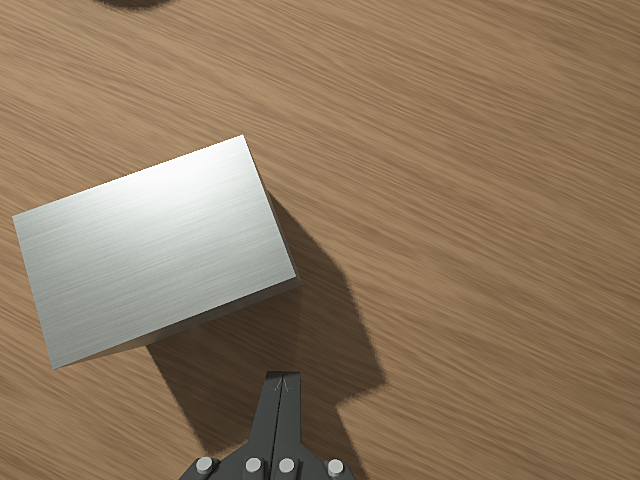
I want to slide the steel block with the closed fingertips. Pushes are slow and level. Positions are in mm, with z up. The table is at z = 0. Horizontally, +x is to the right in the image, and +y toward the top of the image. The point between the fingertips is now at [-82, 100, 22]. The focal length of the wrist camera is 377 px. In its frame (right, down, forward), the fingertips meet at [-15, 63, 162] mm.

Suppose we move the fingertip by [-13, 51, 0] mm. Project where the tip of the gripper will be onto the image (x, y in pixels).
[255, 266]

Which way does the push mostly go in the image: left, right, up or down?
up

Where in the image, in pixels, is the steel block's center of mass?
[186, 257]

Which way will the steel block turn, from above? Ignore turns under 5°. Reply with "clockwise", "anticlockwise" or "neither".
anticlockwise
